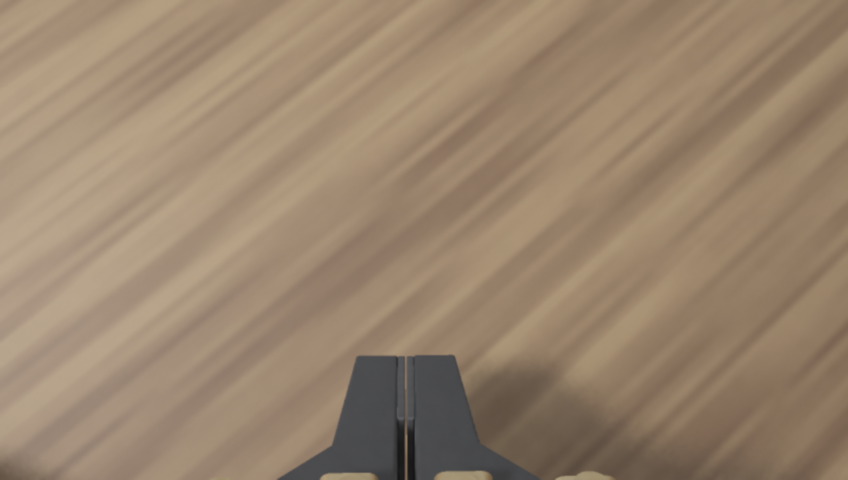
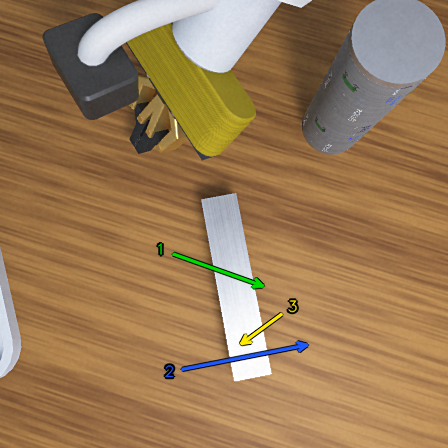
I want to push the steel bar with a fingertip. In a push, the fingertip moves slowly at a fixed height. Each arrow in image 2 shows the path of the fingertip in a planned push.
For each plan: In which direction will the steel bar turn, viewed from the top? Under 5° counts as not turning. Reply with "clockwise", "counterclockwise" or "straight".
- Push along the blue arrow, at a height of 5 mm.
counterclockwise
